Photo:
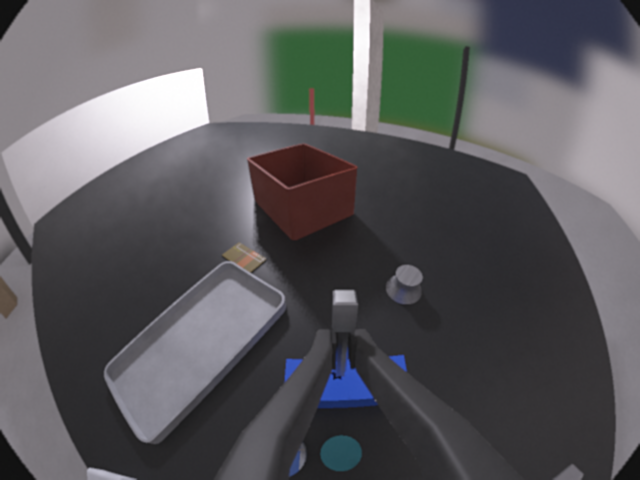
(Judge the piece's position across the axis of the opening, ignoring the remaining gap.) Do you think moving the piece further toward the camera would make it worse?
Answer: Yes

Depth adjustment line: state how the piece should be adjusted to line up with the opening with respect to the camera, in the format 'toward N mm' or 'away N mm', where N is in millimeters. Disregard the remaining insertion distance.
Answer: away 1.9 mm

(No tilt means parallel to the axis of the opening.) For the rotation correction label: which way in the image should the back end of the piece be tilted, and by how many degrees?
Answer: Right, 3°

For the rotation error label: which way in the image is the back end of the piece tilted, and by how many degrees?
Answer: Left, 3°

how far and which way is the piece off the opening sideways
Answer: 1.5 mm right

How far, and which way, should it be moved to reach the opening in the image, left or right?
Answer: 1.5 mm left

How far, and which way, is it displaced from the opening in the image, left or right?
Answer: 1.5 mm right

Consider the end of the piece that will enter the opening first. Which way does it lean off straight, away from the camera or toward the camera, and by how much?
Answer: Toward the camera, 17°

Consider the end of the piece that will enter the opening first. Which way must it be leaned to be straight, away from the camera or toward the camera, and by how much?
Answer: Away from the camera, 17°
